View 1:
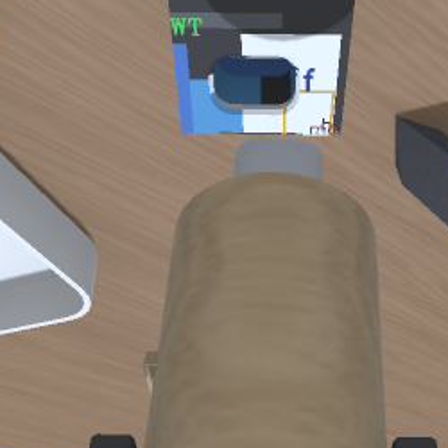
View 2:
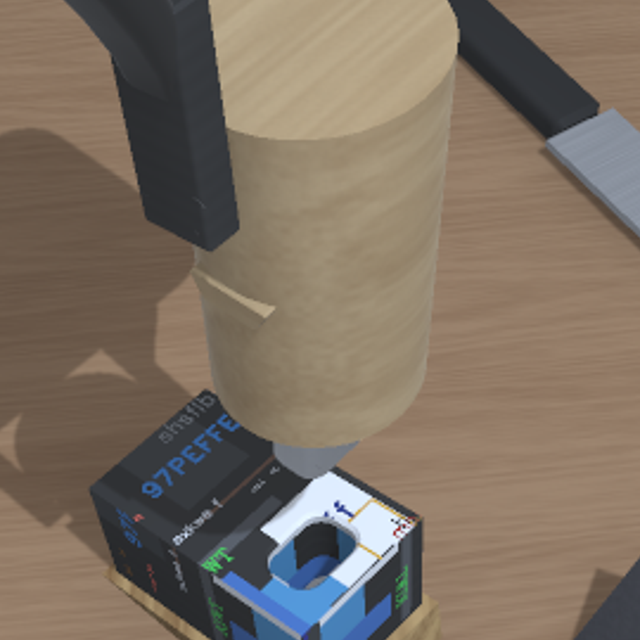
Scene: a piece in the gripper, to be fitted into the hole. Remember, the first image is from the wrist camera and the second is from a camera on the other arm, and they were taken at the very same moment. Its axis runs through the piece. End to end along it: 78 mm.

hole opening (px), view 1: [254, 85]
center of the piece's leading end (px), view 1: [278, 161]
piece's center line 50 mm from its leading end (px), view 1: [268, 386]
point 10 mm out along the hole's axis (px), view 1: [253, 113]
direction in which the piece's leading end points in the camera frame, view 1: [0.04, -0.85, 0.53]
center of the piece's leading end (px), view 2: [319, 442]
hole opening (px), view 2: [311, 549]
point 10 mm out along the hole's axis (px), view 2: [308, 517]
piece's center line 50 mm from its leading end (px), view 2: [315, 223]
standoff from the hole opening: 26.0 mm
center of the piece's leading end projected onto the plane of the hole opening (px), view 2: [327, 532]
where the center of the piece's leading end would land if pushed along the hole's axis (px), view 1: [278, 84]

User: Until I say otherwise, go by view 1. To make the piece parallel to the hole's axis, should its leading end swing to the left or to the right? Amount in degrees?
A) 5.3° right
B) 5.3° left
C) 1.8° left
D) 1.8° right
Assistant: C

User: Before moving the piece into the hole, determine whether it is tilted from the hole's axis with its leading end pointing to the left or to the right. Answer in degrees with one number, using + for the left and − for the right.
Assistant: -1.8

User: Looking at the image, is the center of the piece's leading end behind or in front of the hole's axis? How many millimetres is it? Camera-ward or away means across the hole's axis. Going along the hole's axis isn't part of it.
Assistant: in front, 0.3 mm

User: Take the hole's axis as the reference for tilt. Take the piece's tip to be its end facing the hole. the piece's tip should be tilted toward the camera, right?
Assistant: no
